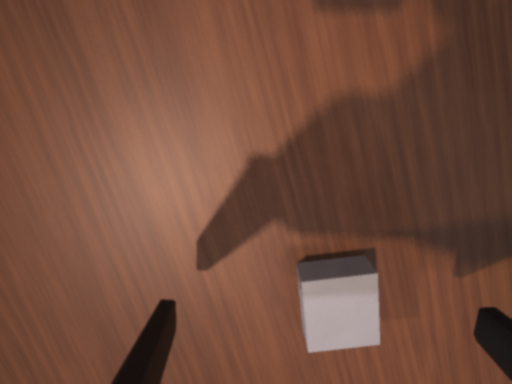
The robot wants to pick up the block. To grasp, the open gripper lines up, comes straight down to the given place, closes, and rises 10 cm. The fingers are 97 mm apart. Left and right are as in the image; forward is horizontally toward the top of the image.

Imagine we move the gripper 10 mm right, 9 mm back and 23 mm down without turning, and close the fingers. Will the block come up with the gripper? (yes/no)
yes
